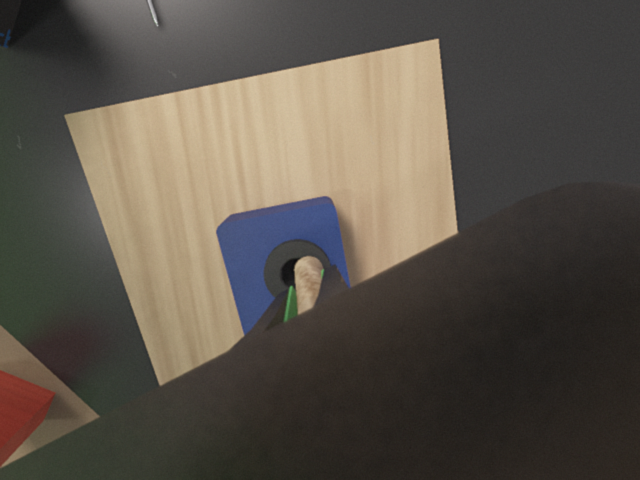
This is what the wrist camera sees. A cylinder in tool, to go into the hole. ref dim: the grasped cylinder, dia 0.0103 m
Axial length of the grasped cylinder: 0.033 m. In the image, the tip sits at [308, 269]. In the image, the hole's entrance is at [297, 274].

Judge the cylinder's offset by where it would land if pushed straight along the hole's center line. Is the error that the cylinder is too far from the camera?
No

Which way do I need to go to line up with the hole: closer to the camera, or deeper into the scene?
Deeper into the scene.

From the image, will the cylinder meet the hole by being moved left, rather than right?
Yes

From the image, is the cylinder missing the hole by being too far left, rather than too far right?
No

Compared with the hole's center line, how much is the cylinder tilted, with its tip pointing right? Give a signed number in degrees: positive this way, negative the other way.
-3.6

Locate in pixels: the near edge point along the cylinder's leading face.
[309, 256]

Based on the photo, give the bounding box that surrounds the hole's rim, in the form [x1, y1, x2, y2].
[281, 258, 314, 290]

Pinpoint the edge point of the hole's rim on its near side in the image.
[298, 258]

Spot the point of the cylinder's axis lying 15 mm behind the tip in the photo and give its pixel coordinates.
[311, 286]

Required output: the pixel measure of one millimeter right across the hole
2.7

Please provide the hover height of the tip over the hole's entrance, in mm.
0.5 mm

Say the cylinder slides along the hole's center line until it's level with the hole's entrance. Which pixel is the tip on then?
[308, 269]

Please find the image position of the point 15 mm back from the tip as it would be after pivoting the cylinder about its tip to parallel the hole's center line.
[308, 285]

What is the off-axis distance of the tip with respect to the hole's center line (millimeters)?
4.6 mm
